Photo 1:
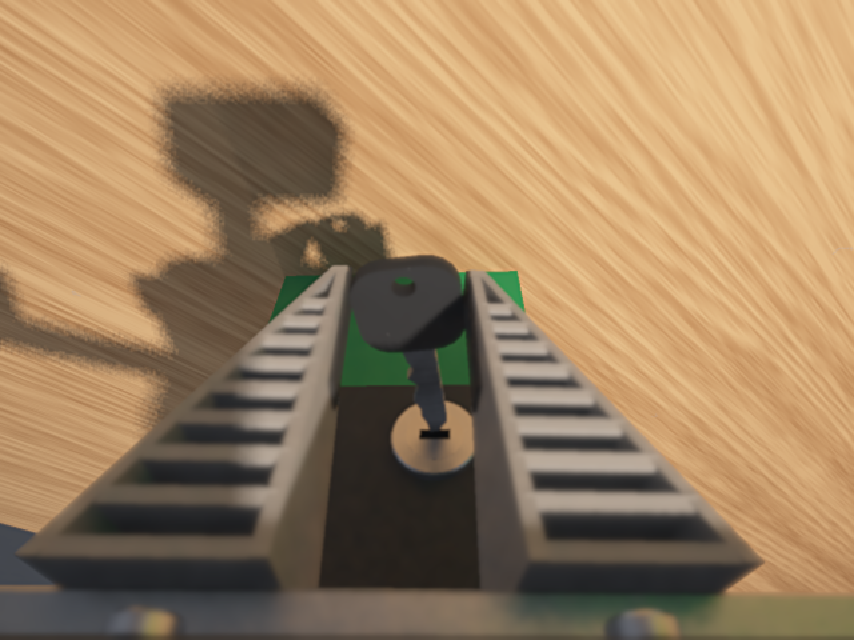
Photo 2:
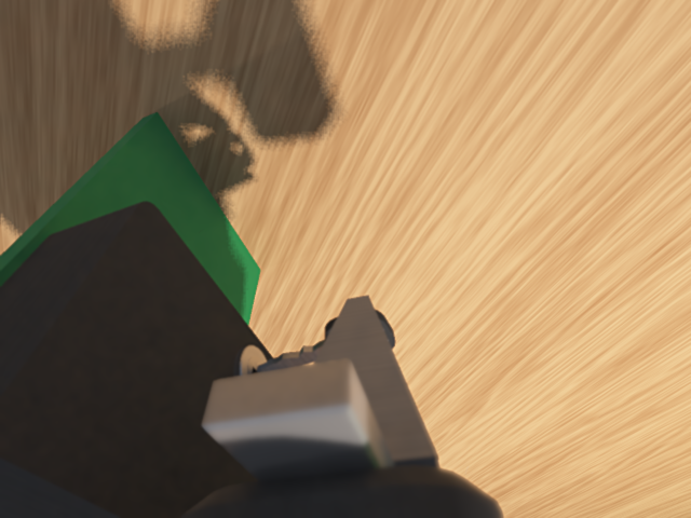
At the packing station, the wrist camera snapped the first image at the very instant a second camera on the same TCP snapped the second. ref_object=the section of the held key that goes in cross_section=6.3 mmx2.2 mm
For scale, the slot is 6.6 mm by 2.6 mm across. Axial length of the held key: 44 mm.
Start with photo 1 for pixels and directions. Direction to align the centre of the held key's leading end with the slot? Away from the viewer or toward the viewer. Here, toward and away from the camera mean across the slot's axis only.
Toward

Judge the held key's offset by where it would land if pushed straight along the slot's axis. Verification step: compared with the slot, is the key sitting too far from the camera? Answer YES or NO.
YES

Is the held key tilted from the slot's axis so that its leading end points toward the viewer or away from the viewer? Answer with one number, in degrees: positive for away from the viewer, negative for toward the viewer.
-1.3

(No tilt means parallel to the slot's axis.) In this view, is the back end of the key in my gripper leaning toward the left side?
Yes

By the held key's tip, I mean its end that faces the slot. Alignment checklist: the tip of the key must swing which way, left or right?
left
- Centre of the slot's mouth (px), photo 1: (434, 434)
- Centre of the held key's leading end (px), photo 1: (434, 426)
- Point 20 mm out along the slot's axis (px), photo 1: (431, 372)
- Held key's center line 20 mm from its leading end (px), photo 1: (421, 363)
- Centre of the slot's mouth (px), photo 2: (257, 375)
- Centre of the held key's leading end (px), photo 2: (258, 370)
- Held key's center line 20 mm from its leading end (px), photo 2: (315, 351)
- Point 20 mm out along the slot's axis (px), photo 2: (317, 361)
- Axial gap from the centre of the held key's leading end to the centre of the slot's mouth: 0 mm
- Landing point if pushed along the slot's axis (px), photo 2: (257, 370)
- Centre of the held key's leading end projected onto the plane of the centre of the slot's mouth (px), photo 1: (434, 427)
